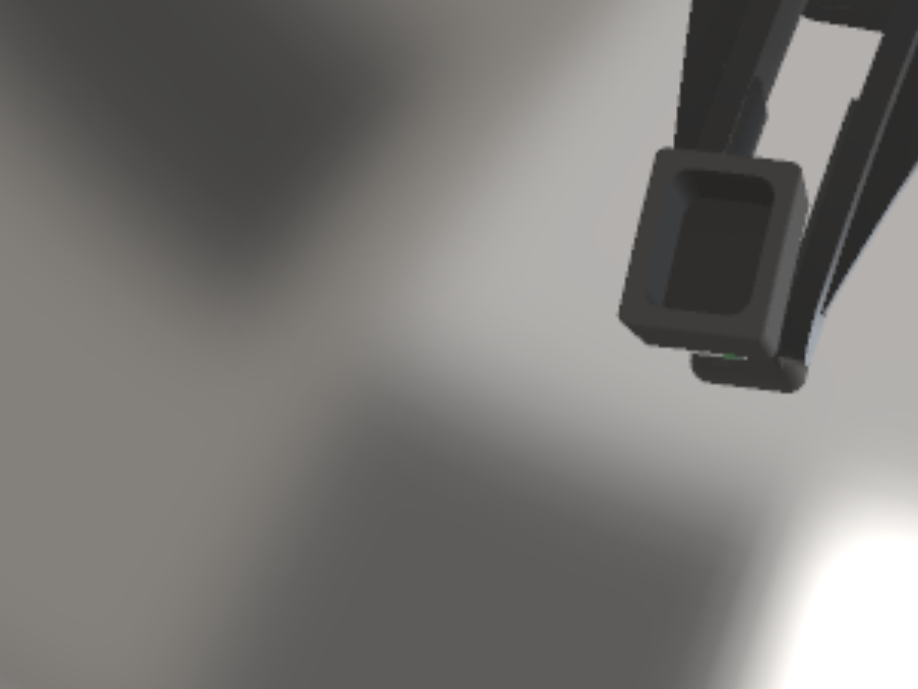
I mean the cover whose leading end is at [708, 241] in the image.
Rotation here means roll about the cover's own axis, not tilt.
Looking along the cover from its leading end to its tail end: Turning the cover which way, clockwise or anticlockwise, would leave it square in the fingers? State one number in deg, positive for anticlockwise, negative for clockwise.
-5
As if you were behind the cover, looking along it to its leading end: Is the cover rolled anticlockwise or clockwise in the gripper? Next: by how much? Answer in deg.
5° clockwise
